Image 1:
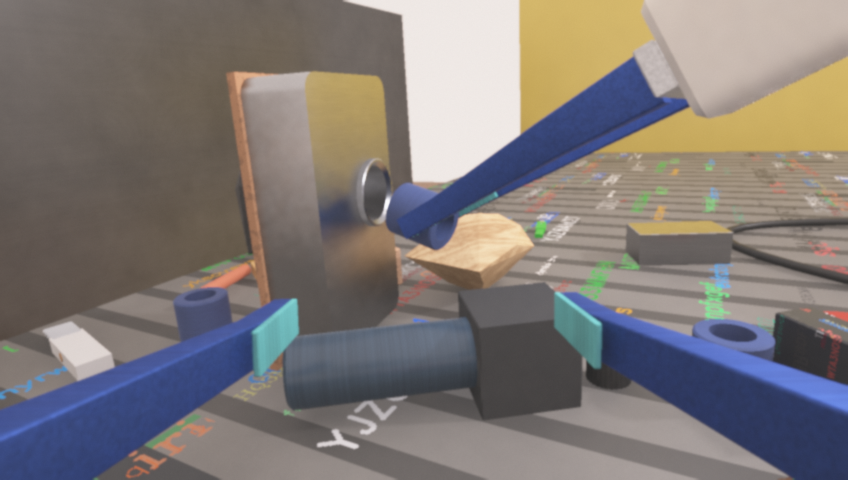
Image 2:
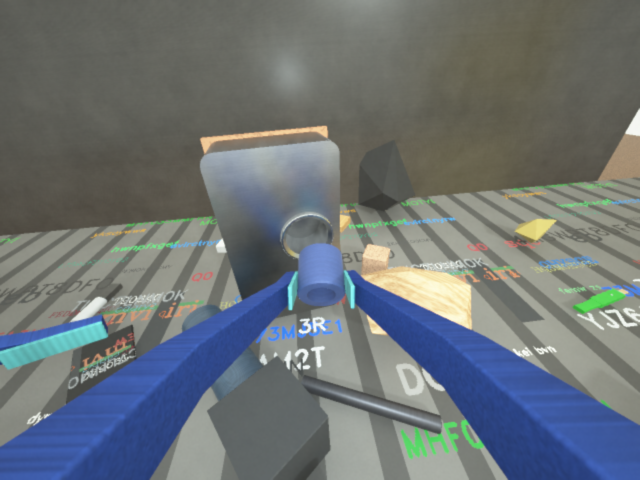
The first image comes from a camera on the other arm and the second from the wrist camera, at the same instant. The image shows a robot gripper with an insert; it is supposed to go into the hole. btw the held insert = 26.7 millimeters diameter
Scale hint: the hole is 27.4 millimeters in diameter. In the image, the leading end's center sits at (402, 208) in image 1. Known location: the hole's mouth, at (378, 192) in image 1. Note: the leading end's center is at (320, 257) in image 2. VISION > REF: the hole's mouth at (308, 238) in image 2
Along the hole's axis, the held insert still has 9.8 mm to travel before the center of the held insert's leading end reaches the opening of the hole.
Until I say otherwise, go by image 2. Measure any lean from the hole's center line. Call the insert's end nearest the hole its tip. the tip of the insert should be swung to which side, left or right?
left

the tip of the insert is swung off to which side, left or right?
right

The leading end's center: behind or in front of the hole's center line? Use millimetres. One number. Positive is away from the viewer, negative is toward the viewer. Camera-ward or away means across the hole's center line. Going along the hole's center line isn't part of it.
9.8

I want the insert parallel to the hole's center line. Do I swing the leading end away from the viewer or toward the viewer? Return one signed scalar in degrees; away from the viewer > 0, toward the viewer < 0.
11

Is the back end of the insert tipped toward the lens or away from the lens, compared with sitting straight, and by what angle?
Away from the lens, 11°
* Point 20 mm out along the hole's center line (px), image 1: (415, 193)
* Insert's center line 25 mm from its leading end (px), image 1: (443, 224)
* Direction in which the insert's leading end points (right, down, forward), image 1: [-0.81, -0.33, 0.48]
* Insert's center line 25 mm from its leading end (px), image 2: (321, 293)
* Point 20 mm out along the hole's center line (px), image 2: (315, 257)
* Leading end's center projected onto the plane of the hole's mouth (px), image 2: (316, 248)
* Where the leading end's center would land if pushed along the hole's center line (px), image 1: (384, 208)

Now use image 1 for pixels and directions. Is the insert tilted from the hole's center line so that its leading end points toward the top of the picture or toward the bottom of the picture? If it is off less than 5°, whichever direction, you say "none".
Up

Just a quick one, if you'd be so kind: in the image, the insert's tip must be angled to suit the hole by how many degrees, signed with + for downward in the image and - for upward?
+17°
